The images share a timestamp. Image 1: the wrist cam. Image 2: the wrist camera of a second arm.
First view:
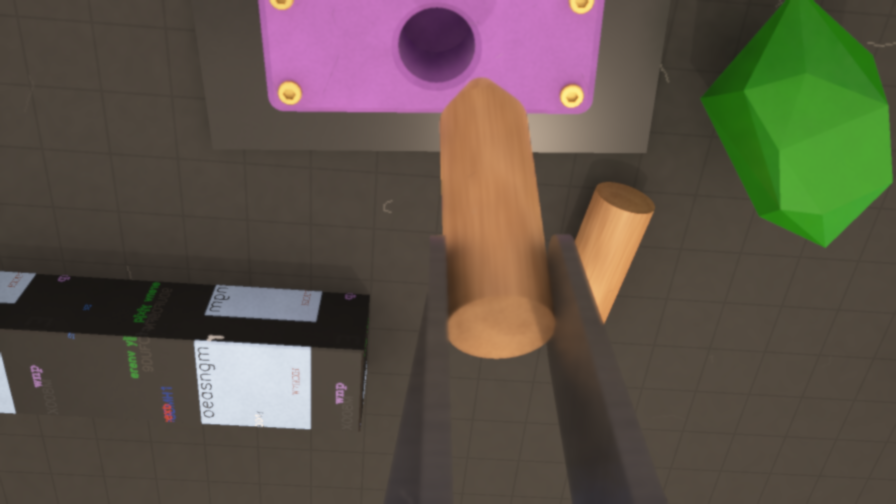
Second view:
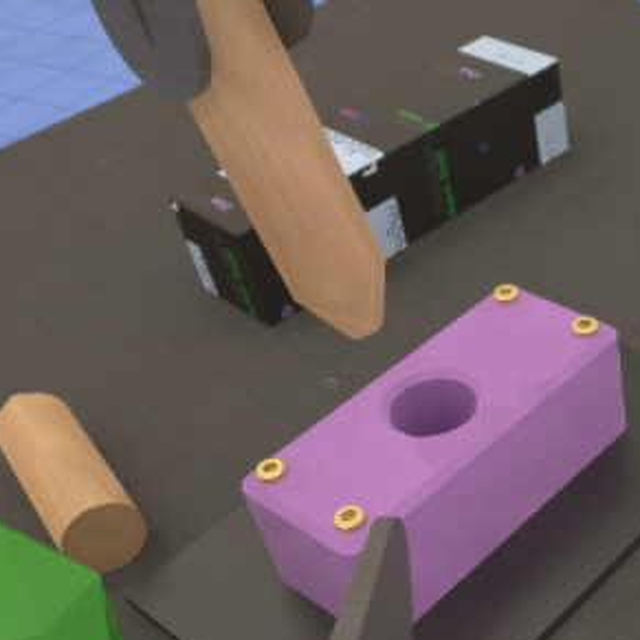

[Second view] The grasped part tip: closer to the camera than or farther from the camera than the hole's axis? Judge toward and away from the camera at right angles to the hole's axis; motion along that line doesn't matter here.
Closer
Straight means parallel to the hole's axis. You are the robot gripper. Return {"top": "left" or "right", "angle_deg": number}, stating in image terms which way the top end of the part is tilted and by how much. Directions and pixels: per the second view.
{"top": "left", "angle_deg": 11}
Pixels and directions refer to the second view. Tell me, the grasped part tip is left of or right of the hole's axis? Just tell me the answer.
Left
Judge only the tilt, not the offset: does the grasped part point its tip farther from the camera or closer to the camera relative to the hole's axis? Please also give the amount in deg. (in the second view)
14° closer
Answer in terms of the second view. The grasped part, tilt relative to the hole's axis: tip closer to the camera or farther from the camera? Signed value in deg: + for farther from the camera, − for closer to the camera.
-14
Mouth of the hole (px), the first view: (436, 48)
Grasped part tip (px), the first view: (480, 89)
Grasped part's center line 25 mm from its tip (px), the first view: (488, 177)
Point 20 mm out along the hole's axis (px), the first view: (437, 80)
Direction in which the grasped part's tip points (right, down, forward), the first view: [-0.03, -0.76, 0.65]
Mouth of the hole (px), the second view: (431, 401)
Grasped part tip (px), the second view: (366, 329)
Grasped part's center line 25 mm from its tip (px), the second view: (297, 195)
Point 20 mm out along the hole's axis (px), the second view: (409, 315)
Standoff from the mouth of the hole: 22.0 mm
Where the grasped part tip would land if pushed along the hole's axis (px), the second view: (394, 424)
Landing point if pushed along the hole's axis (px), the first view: (475, 53)
